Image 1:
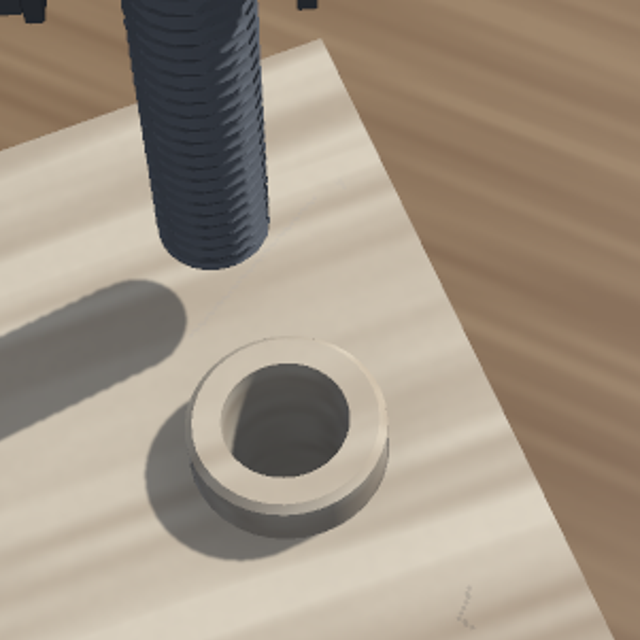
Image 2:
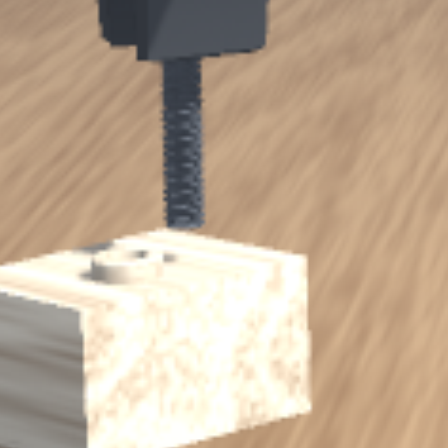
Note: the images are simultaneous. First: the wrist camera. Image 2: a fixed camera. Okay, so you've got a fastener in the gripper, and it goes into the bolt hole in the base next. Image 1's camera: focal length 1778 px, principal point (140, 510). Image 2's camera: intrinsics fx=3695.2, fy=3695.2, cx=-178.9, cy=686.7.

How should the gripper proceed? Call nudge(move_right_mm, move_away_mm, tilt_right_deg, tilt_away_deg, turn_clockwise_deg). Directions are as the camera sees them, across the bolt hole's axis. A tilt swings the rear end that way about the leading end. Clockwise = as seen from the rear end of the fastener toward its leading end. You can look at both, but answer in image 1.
nudge(2.0, -10.7, -2, 0, 0)
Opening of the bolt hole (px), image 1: (284, 419)
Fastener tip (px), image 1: (213, 224)
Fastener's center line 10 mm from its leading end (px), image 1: (200, 102)
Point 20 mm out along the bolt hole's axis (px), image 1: (253, 184)
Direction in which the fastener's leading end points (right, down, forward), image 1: [0.10, 0.43, 0.90]
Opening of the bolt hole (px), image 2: (126, 254)
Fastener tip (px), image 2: (184, 225)
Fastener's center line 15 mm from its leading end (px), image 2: (182, 122)
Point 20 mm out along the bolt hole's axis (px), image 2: (120, 114)
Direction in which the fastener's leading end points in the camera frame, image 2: [0.06, 0.93, 0.36]
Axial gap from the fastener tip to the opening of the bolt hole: 2.4 mm
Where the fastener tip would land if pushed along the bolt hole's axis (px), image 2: (185, 241)
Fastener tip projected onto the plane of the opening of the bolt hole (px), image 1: (217, 250)
